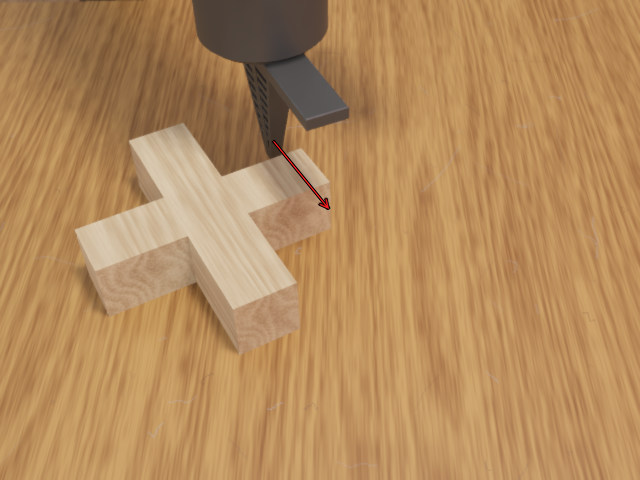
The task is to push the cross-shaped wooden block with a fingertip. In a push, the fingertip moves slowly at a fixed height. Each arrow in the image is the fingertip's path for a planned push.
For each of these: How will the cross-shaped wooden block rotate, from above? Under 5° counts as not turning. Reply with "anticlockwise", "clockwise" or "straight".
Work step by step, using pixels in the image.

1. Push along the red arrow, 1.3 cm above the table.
Center of mass: [209, 228]
Path: [273, 141] to [328, 207]
Looking along the push, its line passes 5.2 cm left of the center of mass.
Pushing on the left turns it clockwise.
Answer: clockwise
